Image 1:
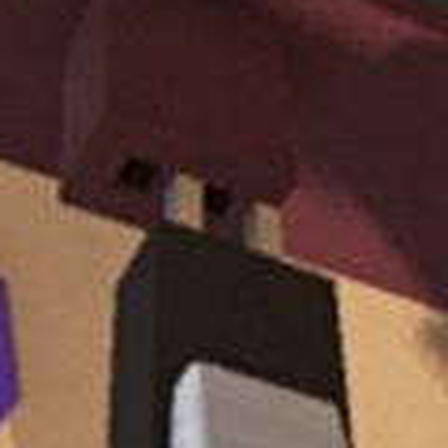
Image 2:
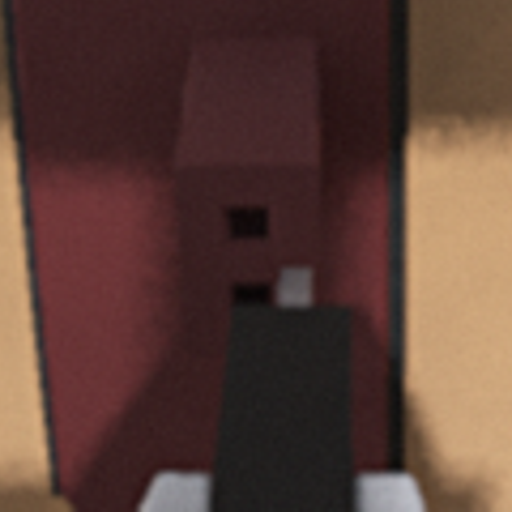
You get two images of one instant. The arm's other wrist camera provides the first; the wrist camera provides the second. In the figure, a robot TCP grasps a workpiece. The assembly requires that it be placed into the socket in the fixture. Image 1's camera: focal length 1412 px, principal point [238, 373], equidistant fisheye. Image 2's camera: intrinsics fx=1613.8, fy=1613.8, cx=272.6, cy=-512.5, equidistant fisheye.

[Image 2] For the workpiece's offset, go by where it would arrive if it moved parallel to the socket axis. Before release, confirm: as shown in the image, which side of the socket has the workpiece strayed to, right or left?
Right
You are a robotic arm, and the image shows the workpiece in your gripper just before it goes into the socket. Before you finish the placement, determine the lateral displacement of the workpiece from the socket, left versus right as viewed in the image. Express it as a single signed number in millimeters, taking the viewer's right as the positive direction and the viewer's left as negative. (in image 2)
+4.0 mm
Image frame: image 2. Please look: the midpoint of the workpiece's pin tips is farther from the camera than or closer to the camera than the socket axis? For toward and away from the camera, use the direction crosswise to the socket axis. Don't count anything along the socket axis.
Farther
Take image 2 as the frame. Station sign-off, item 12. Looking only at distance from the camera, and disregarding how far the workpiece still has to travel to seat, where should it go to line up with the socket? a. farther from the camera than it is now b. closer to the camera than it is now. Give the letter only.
b
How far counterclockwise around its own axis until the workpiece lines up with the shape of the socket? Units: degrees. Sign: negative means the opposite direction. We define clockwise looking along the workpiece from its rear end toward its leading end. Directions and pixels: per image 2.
0
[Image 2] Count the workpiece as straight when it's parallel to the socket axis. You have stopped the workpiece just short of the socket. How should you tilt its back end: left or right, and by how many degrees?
Right, 2°
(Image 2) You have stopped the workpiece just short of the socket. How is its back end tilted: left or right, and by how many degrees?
Left, 2°
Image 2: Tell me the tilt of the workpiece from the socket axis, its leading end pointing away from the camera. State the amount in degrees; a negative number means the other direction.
1
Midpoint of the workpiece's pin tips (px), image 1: [223, 201]
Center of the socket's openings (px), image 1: [177, 189]
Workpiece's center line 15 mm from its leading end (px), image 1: [226, 316]
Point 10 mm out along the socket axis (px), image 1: [179, 259]
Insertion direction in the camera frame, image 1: [-0.05, -0.72, 0.69]
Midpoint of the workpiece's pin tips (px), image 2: [297, 320]
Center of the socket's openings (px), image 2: [250, 264]
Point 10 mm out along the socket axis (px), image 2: [247, 329]
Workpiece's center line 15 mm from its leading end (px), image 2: [292, 424]
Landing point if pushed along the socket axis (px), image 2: [296, 289]
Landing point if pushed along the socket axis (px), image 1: [221, 169]
